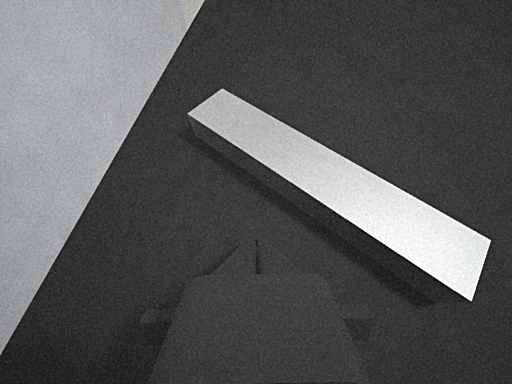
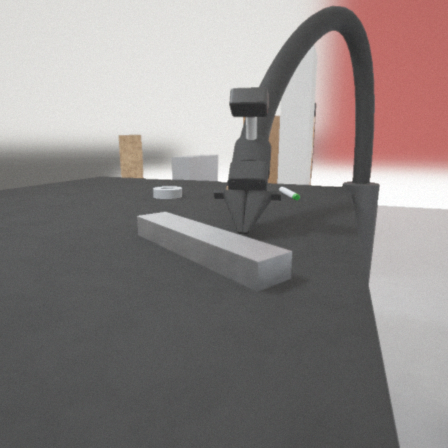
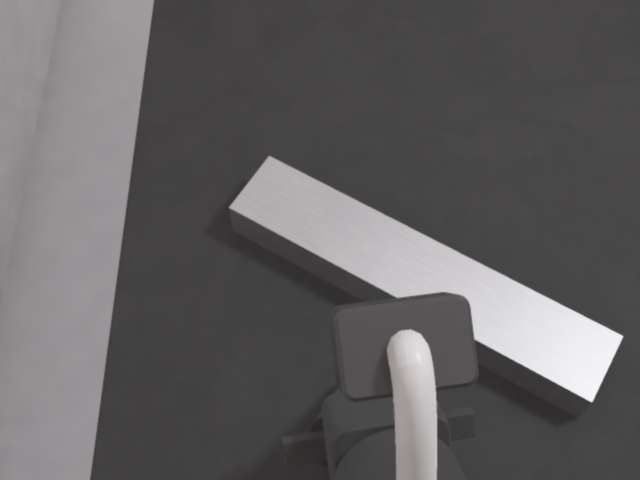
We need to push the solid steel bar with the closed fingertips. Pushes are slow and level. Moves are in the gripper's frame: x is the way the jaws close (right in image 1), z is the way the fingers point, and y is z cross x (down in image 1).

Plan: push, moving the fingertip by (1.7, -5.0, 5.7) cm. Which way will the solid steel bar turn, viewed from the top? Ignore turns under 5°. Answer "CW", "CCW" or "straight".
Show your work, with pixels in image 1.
The push goes from (255, 241) to (275, 151).
In image 1, it goes mostly up.
The center of mass is at (309, 176).
The push's line passes left of the center of mass.
Pushing up, left of the center of mass, turns it clockwise.
Answer: CW
